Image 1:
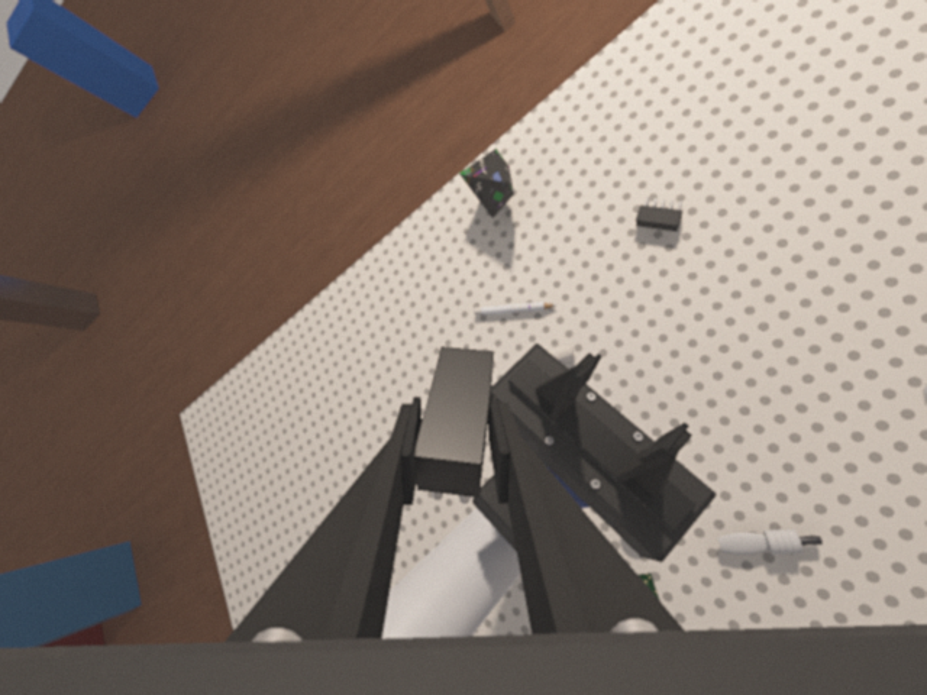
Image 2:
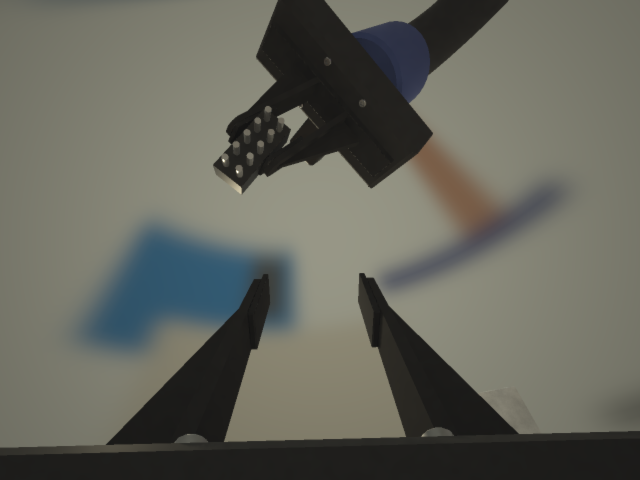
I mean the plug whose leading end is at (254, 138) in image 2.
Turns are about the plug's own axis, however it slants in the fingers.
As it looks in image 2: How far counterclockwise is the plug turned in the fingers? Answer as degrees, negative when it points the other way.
9
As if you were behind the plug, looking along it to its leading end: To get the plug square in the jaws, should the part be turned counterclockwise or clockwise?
Counterclockwise
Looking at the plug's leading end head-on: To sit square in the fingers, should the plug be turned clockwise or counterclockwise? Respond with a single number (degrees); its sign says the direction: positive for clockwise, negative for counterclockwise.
9
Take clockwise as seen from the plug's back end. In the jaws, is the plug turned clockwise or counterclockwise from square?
Clockwise
